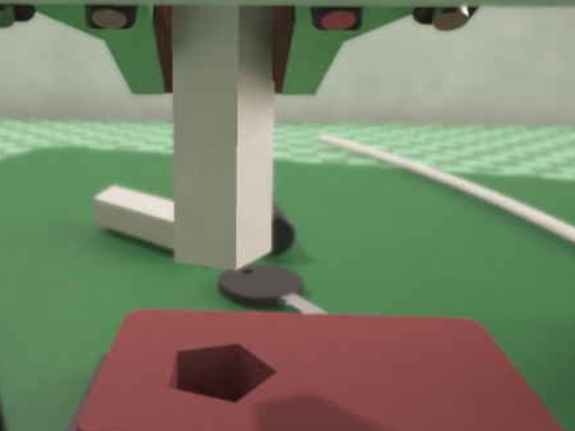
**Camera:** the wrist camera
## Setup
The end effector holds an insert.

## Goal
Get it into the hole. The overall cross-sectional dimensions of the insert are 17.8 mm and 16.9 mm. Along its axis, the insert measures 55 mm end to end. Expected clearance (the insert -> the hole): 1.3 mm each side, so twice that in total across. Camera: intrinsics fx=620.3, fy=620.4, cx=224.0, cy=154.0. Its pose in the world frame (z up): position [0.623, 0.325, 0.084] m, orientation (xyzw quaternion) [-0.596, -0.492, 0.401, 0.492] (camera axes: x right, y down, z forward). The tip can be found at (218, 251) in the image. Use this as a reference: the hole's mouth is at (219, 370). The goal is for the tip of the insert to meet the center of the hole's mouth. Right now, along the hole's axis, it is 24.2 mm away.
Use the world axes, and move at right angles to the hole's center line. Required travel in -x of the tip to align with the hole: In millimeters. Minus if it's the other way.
1.2

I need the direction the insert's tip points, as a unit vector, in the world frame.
[0.00, 0.00, -1.00]

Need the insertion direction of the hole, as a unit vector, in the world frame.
[0.00, 0.00, -1.00]

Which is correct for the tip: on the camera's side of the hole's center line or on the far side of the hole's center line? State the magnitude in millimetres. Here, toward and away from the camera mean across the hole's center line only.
Camera's side, 1.3 mm

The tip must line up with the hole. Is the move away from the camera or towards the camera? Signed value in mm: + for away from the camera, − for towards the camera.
1.3

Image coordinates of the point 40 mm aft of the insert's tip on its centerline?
(220, 23)

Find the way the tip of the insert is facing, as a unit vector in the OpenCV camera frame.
[-0.01, 0.98, 0.19]

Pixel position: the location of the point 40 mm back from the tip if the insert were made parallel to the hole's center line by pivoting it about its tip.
(220, 23)

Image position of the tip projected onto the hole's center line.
(219, 248)
